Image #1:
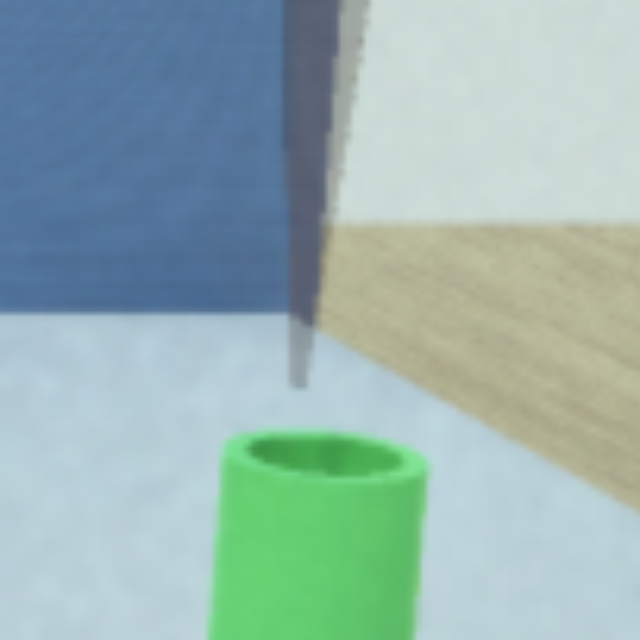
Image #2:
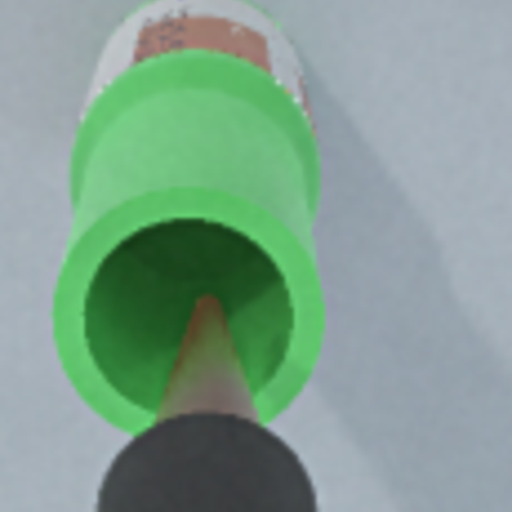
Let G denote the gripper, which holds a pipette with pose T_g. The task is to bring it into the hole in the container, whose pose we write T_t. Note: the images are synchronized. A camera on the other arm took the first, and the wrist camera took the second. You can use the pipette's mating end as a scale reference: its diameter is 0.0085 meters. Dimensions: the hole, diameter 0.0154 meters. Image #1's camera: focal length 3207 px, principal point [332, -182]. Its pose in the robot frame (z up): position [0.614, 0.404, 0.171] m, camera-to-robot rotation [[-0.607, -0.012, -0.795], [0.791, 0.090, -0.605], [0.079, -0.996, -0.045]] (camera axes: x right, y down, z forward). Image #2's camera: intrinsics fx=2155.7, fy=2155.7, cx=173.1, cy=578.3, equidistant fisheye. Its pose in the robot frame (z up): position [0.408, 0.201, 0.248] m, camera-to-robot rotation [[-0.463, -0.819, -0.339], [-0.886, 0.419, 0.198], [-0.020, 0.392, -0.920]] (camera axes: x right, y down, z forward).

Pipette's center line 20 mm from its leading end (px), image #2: [207, 396]

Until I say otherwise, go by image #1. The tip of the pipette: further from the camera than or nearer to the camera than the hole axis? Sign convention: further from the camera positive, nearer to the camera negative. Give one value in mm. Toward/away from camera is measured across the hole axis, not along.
+0.1
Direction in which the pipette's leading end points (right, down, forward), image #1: [-0.08, 1.00, 0.04]
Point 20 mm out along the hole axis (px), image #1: [342, 248]
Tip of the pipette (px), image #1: [297, 383]
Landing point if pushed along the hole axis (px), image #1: [292, 452]
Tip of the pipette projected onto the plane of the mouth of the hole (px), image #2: [208, 281]

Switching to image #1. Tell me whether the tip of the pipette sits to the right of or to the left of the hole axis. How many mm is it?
3.2 mm left

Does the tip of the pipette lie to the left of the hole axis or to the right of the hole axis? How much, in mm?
3.2 mm left
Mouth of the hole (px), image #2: [188, 319]
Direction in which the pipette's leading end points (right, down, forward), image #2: [0.02, -0.39, 0.92]
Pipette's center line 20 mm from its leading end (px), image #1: [313, 176]
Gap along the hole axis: 6.7 mm
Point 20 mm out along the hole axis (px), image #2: [184, 406]
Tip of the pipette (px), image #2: [208, 306]
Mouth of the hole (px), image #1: [325, 455]

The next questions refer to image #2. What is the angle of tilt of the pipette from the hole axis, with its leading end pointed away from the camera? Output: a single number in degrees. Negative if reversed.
0
